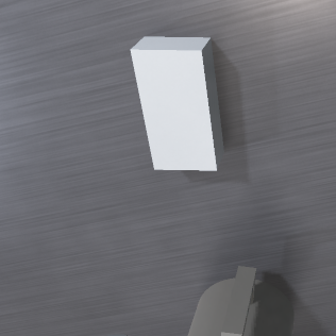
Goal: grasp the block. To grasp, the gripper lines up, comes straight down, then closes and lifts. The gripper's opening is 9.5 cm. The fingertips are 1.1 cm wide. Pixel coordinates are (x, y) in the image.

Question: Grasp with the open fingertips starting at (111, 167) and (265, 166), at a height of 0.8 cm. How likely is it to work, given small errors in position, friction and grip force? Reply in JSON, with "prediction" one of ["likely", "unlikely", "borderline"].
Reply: {"prediction": "borderline"}
